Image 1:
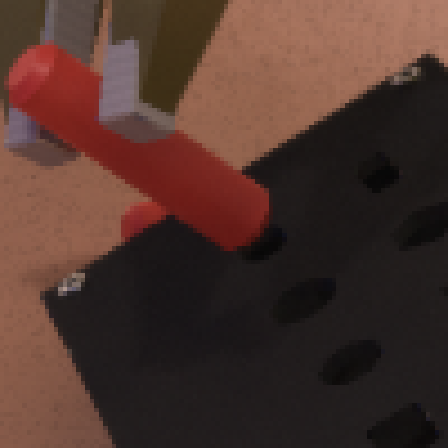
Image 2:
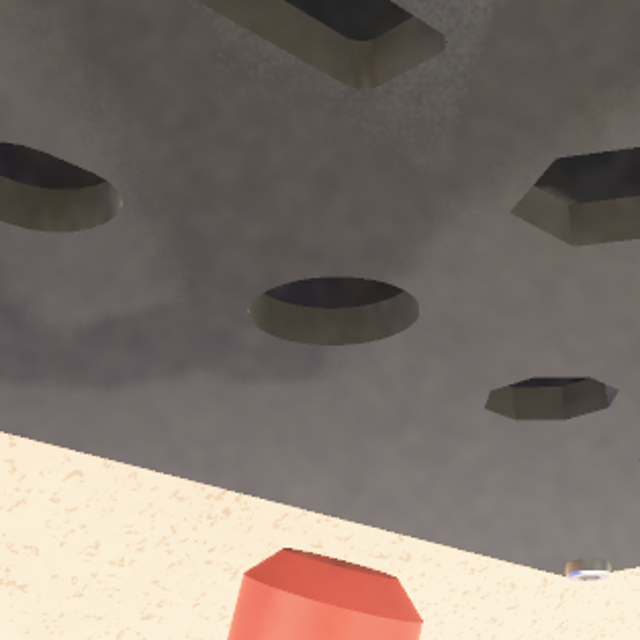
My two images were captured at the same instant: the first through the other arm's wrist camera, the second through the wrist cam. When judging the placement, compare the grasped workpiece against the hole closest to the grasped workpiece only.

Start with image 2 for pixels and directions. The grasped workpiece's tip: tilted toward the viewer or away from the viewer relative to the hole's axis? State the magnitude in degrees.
toward, 16°
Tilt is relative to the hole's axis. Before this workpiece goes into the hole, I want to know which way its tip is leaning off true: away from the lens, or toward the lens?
Toward the lens
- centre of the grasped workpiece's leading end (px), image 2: x=340, y=563
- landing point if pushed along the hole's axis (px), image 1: x=301, y=303
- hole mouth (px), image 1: x=303, y=300
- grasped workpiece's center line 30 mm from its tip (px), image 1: x=79, y=106
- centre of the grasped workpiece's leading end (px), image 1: x=254, y=225
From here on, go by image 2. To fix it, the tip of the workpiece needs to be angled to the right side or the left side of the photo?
It needs to be angled to the left side.
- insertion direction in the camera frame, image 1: [0.53, 0.75, 0.39]
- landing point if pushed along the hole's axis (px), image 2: x=335, y=318
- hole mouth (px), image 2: x=334, y=313
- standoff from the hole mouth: 14 mm
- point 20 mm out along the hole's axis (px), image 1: x=233, y=185
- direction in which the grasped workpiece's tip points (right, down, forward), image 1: [0.80, 0.50, 0.33]
